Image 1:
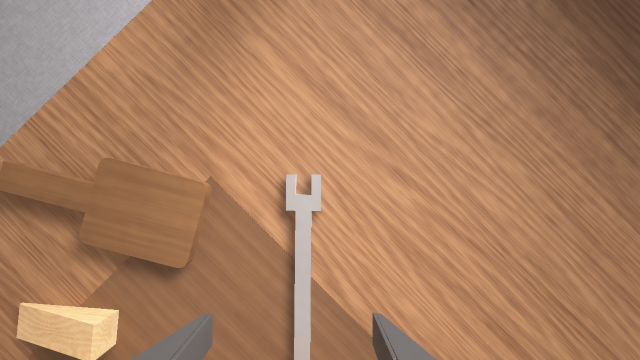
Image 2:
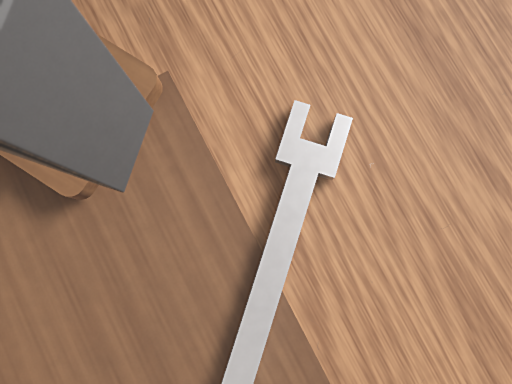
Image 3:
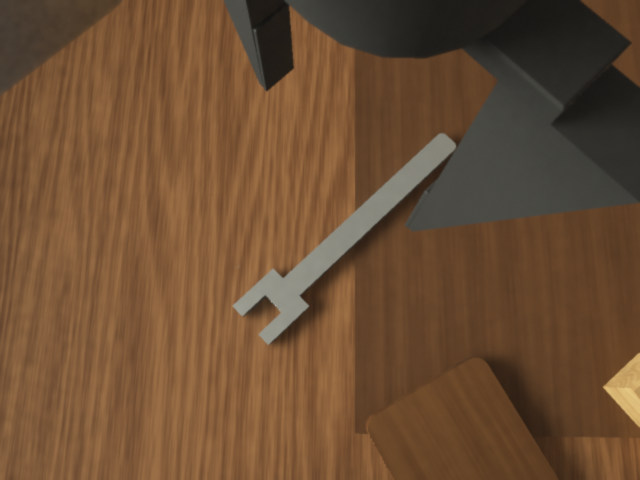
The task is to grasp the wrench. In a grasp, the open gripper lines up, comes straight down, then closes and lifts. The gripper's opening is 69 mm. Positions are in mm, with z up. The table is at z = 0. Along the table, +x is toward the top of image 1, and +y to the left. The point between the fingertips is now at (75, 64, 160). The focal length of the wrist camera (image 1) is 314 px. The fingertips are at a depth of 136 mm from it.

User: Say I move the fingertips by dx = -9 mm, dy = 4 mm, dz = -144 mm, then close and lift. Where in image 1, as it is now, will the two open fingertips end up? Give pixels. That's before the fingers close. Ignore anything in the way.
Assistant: (261, 264) and (338, 264)

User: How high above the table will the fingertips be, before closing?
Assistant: 16 mm

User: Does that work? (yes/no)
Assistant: no
